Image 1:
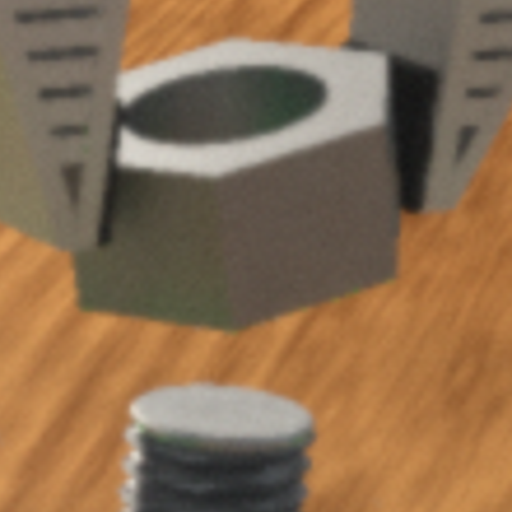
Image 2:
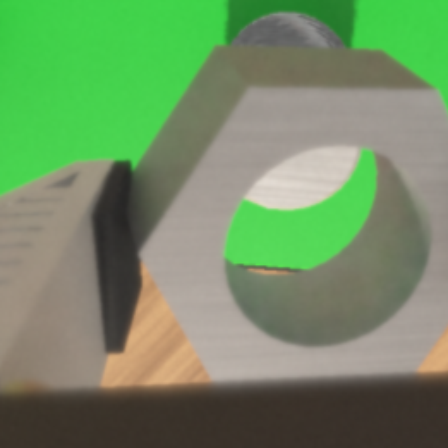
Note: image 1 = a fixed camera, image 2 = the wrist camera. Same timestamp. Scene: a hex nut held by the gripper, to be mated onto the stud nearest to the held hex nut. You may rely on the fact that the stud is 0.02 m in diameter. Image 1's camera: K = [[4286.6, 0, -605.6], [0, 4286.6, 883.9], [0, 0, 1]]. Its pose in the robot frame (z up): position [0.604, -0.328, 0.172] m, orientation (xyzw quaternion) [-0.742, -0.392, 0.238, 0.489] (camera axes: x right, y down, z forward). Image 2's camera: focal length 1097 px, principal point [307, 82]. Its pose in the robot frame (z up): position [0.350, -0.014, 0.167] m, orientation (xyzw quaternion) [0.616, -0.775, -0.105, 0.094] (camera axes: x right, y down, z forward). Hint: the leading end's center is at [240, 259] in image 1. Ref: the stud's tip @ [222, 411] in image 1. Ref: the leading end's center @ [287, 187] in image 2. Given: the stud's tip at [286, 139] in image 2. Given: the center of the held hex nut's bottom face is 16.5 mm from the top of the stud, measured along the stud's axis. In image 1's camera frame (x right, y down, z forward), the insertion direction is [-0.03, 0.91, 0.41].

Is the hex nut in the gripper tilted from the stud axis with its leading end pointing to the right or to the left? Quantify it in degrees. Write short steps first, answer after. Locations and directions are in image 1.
Leading end at [240, 259]
10 mm back along its center line: [230, 169]
If it were straight, that would be at [251, 164]
The difference has a component of 19.8 px to the left
At about 9.93 px/mm, that's 19.8 / 9.93 = 2.0 mm
Its tail end leans asin(2.0 / 10) = 12° that way, so its leading end points to the right
Answer: right, 12°

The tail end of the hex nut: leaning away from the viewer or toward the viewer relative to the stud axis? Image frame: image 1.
toward
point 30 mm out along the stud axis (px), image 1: [254, 129]
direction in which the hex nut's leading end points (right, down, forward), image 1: [0.20, 0.85, 0.49]
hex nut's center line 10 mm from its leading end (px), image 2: [311, 221]
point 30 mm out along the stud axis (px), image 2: [286, 239]
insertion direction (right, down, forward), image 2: [-0.02, -0.28, 0.96]
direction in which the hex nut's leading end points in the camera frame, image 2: [-0.26, -0.26, 0.93]
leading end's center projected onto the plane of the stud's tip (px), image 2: [287, 138]
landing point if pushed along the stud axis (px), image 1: [223, 411]

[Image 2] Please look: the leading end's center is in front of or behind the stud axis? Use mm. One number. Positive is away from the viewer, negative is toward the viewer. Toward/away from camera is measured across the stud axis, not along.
-0.2
